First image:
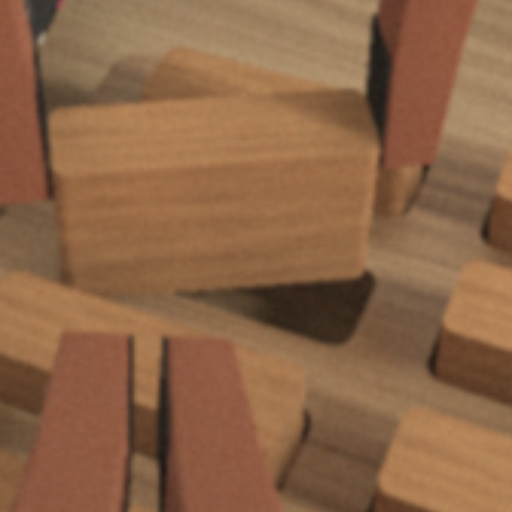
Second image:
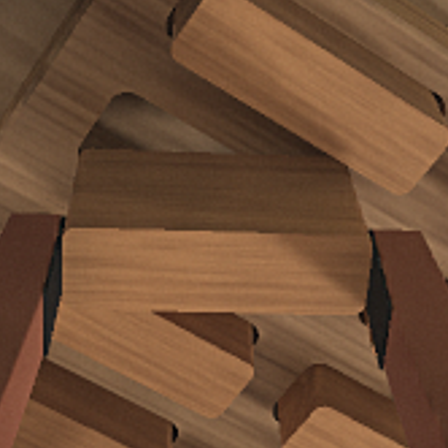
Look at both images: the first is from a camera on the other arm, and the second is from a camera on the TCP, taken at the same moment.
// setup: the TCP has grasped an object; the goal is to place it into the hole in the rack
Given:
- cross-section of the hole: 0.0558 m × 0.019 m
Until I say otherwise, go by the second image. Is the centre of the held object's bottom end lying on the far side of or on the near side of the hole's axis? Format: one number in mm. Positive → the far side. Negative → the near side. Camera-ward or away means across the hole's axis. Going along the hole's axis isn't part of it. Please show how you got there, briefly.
The second image: leading end at (212, 189), hole at (215, 191)
The first image: leading end at (210, 254), hole at (215, 263)
Let g be the gap along the axis, d the offset away from the second image's camera, and s the offset to the right in the second image
s ≈ -0.6 mm
In the second image it looks -0.4 mm out along the axis: 0.5 g + 0.86 d = -0.4
In the first image it looks 1.5 mm out along the axis: 0.66 g - 0.74 d + 0.12 s = 1.5
Solving: g = 1.1 mm, d = -1.1 mm
=> -1.1
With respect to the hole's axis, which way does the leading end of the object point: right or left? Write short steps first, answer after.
Leading end at (212, 189)
20 mm back along its center line: (215, 243)
If it were straight, that would be at (212, 245)
The difference has a component of 3.3 px right
At about 5.54 px/mm, that's 3.3 / 5.54 = 0.6 mm
Its tail end leans asin(0.6 / 20) = 2° that way, so its leading end points left
=> Left
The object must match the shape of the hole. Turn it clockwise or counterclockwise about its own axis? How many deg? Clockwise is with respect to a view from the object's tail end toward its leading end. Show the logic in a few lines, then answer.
Across its leading end, its midline runs from (78, 185) to (344, 193)
Matched to the hole, that would run from (97, 123) to (320, 251)
So it's rolled about 30° counterclockwise
=> Clockwise, 30°
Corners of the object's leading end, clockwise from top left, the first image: (59, 233), (348, 212), (366, 276), (63, 300)
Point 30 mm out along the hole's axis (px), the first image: (212, 139)
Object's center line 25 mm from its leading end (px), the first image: (212, 150)
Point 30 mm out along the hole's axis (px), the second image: (215, 279)
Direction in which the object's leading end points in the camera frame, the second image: [-0.05, -0.39, 0.92]
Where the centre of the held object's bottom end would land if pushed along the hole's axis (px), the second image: (212, 186)
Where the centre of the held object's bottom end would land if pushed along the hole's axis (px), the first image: (210, 258)
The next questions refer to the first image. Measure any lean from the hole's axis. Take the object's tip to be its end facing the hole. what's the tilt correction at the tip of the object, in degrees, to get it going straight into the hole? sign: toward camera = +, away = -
-2°
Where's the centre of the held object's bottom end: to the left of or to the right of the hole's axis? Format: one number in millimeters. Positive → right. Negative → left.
-0.8
